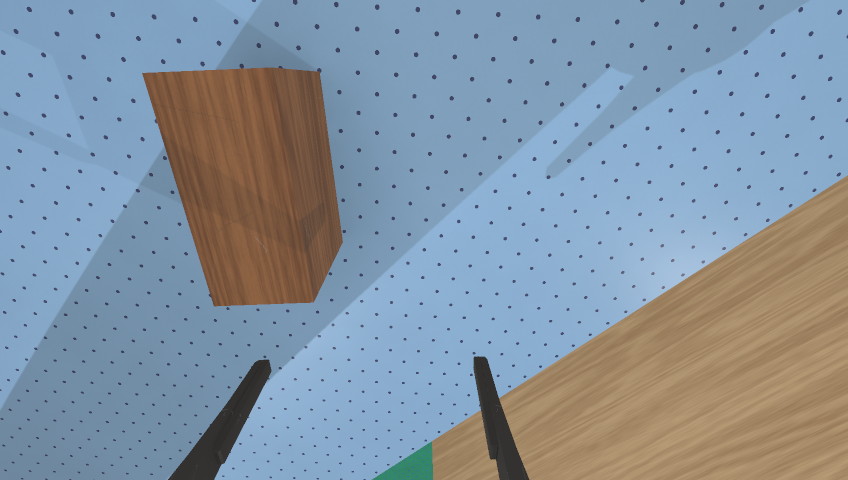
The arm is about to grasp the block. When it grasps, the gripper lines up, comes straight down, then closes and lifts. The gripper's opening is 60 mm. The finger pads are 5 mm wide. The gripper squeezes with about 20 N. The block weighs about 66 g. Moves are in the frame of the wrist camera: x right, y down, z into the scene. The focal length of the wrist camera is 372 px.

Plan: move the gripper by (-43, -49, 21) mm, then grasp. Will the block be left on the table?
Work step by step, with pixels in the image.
Open fingertips: (173, 204) and (343, 202)
Their height above the table: 26 mm
Way in: clear.
The fingers overlap it by 23 mm from their tips.
Width at the pads: 32 mm
Once gripped, the pads press on it head-on.
Weight: about 66 g
Center of mass: (270, 181), 8 mm horizontally from the middle of where it's gripped
The pads can hold that.
Answer: No
